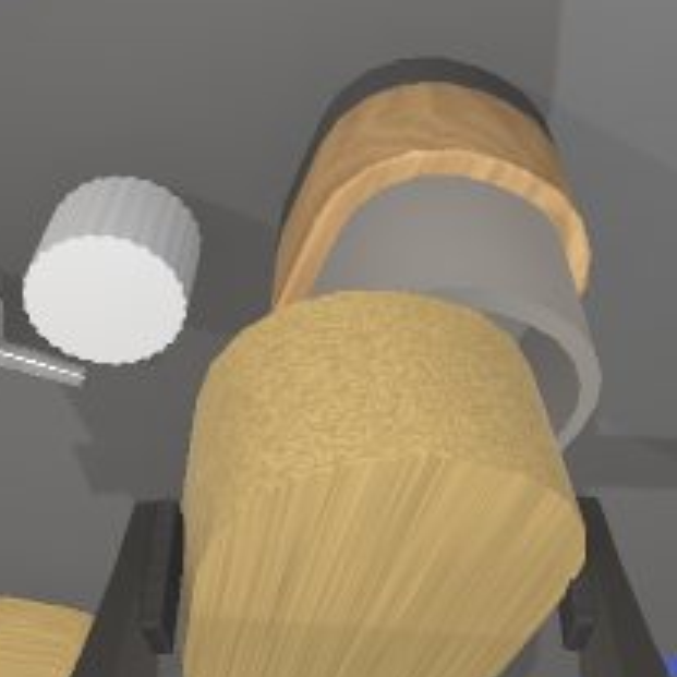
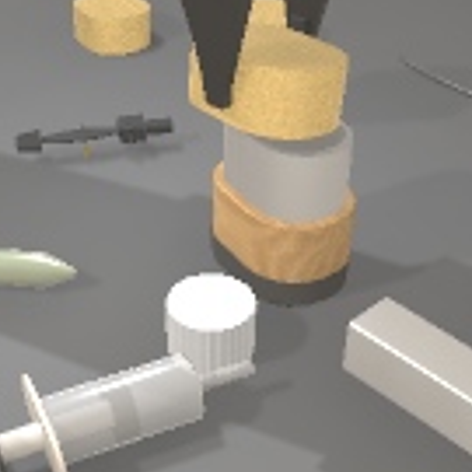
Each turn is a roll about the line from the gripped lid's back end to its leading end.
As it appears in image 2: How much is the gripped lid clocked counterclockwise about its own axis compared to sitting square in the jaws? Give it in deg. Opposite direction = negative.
-15
